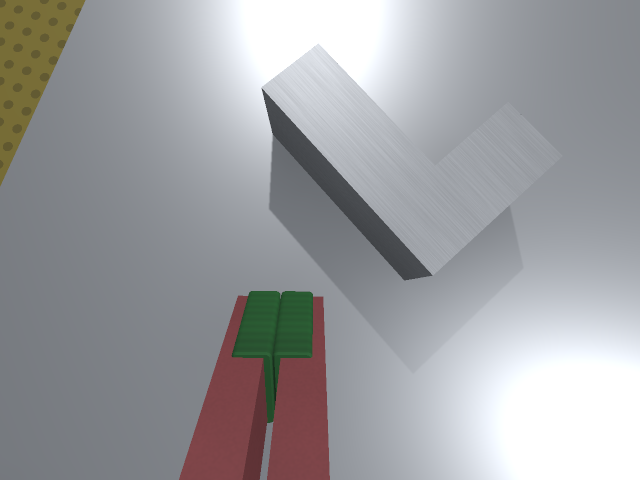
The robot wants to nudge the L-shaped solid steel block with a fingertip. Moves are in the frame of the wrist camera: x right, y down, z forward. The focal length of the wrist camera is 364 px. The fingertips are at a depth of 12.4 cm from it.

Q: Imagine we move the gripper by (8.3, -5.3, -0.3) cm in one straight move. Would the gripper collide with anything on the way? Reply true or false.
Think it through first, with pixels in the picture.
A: Path of the gripper's tip: (282, 323) to (530, 165)
Height above the table: 1.8 cm to 3.1 cm
After 3.0 cm, a finger hits the L-shaped solid steel block at (401, 247).
Answer: true

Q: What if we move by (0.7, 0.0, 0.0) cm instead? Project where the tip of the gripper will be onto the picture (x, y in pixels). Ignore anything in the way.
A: (301, 323)

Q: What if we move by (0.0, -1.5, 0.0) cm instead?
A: (281, 279)
